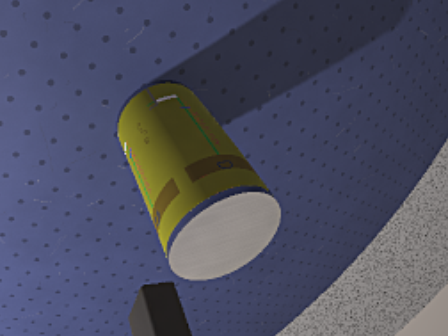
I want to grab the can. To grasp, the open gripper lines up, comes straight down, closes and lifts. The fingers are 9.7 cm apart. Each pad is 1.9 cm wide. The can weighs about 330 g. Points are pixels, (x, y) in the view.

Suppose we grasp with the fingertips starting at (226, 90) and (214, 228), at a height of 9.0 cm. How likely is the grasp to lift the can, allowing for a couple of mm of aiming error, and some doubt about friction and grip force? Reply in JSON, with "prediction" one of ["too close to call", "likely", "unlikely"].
{"prediction": "unlikely"}
